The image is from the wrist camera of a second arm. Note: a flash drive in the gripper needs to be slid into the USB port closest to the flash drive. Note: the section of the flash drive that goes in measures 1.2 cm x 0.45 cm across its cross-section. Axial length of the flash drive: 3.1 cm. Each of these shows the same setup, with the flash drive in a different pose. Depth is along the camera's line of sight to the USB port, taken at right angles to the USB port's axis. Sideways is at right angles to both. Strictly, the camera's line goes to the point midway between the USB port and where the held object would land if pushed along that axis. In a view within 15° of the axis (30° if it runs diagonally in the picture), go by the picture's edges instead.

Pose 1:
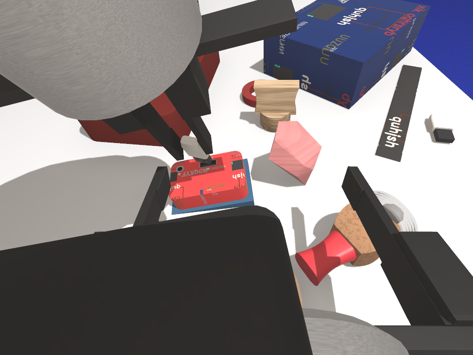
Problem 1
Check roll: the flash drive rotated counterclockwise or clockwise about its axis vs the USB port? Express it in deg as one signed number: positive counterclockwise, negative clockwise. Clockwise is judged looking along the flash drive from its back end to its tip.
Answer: -25
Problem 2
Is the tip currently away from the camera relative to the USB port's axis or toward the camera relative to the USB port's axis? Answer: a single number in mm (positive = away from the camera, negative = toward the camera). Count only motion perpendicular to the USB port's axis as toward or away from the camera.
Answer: -3.1
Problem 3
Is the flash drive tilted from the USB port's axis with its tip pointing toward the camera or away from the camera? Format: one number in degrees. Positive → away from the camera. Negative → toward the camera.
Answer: 16
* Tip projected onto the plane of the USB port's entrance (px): (207, 167)

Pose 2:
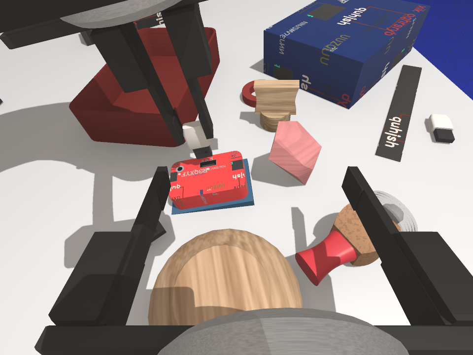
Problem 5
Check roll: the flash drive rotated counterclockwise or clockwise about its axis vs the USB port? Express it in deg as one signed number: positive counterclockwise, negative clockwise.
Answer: 0
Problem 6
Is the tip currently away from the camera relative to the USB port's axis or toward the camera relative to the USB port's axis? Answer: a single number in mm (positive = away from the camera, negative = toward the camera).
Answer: 0.0
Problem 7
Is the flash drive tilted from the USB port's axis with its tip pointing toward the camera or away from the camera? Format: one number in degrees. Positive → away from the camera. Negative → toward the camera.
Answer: 0
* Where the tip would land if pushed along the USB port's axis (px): (208, 163)

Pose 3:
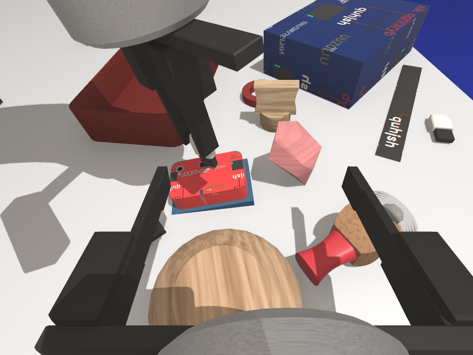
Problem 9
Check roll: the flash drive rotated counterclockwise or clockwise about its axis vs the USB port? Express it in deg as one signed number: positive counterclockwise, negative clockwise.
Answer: -34
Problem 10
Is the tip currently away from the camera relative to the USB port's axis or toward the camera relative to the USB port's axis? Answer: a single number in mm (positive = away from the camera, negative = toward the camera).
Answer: -3.2
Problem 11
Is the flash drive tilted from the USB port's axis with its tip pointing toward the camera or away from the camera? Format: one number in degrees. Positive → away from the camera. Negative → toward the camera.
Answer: 3
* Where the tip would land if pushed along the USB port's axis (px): (211, 165)
